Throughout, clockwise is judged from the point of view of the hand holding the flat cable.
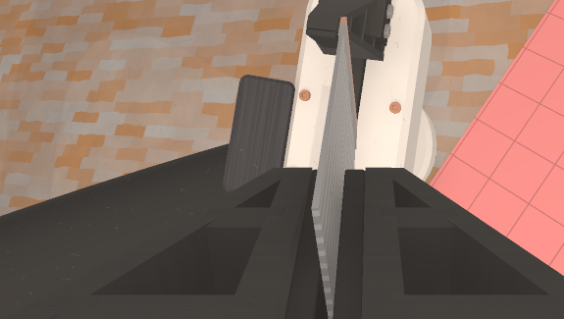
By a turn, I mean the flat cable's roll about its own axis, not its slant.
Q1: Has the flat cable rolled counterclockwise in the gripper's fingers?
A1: Yes
